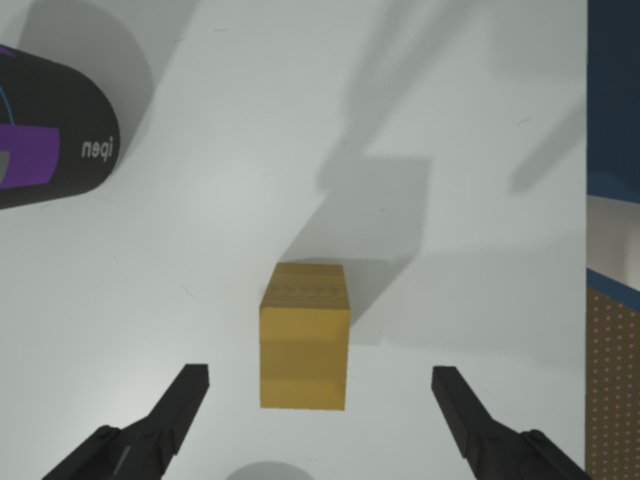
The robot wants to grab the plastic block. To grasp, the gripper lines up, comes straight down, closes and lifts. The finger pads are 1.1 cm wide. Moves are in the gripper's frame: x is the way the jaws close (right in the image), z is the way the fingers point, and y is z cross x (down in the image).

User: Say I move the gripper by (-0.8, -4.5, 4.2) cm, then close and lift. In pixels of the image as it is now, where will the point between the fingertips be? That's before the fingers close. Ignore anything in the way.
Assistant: (306, 252)

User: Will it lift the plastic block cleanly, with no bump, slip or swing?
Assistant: No.
